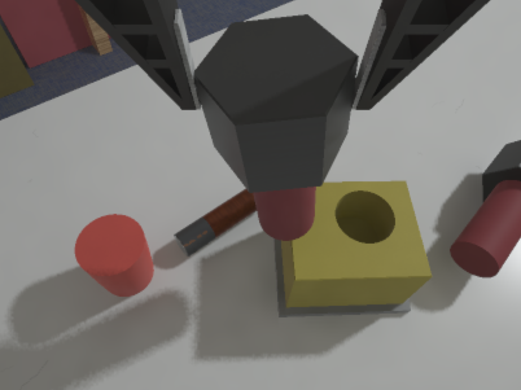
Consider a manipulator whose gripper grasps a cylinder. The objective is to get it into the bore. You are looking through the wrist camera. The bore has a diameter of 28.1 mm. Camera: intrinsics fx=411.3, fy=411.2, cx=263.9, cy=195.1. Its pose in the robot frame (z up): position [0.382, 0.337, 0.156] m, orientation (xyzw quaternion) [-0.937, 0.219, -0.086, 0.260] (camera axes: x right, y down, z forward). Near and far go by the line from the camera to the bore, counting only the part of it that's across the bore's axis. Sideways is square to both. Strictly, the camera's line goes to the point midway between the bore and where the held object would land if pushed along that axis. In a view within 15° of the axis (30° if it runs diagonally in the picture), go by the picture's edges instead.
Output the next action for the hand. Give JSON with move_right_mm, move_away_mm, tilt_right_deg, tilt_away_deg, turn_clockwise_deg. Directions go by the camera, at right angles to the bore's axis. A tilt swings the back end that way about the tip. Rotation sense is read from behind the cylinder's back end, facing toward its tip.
{"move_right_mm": 33.0, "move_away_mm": 19.1, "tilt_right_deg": 6, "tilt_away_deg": 4, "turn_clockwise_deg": 0}

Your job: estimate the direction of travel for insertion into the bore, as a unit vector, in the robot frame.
[0.00, 0.00, -1.00]

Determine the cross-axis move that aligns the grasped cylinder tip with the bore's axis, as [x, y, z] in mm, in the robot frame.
[36.0, -12.4, 0.0]

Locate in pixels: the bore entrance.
(365, 216)

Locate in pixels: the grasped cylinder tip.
(286, 215)

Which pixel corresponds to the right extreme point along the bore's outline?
(394, 226)

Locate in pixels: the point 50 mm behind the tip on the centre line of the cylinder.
(280, 145)

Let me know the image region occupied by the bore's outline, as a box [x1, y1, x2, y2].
[335, 190, 395, 243]

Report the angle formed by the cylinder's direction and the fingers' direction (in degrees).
10°

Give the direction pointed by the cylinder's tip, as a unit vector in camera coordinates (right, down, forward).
[0.08, 0.50, 0.86]

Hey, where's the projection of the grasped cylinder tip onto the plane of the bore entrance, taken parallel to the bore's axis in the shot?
(284, 224)
